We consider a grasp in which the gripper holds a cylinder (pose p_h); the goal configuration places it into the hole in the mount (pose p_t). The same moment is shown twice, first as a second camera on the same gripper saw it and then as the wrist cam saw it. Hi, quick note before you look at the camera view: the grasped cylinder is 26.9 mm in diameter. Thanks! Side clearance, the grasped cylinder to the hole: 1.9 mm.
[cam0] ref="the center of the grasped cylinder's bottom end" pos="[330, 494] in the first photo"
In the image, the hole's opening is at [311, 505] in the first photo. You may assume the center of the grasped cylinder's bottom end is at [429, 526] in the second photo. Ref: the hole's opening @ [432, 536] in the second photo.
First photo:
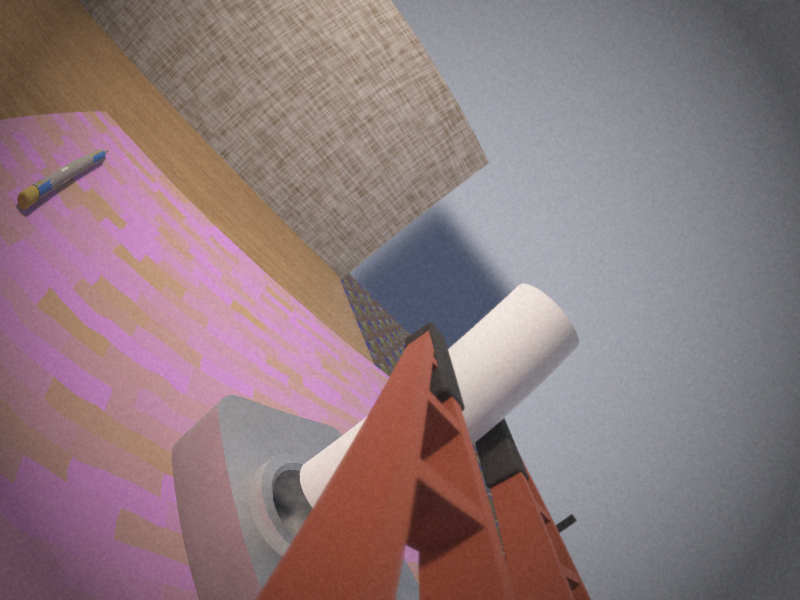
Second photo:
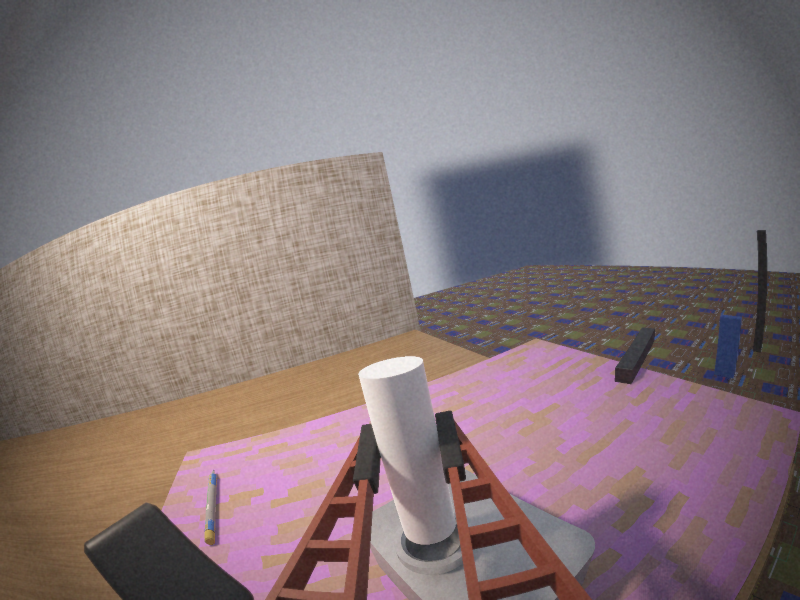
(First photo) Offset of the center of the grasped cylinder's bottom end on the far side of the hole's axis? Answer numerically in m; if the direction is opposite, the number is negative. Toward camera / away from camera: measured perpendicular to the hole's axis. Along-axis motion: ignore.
0.0000
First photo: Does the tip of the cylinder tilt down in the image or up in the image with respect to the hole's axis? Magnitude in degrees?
Down, 4 degrees
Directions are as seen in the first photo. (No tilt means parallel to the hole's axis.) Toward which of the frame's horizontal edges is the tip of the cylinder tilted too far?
Toward the bottom edge
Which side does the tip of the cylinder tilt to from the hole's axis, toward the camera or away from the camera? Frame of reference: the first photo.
Toward
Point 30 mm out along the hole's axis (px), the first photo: [377, 468]
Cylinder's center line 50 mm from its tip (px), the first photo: [449, 405]
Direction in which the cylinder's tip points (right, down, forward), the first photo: [-0.76, 0.65, -0.01]
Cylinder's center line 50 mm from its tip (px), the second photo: [410, 450]
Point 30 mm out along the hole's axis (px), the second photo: [423, 501]
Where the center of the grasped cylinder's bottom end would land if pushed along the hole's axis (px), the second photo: [432, 536]
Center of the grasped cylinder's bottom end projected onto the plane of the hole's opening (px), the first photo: [311, 504]
